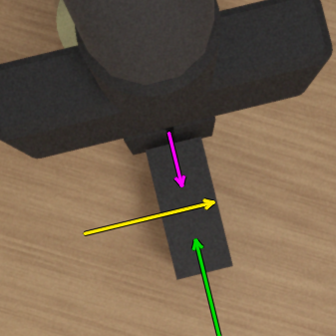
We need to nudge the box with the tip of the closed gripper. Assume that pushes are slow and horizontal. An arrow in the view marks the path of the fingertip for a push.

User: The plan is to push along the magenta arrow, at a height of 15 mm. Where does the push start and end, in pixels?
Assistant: From (169, 133) to (181, 185)

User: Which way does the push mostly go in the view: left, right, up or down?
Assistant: down

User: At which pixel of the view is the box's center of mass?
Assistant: (189, 212)

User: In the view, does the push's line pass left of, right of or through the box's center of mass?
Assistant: Through it

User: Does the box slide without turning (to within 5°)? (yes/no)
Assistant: yes
